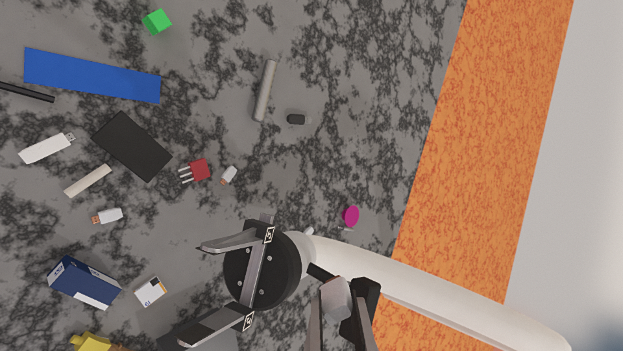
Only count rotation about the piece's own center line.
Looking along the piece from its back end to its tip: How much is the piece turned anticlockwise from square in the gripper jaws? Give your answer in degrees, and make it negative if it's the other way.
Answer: +28
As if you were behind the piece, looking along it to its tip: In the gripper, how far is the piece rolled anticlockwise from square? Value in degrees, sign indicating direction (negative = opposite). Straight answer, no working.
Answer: +28
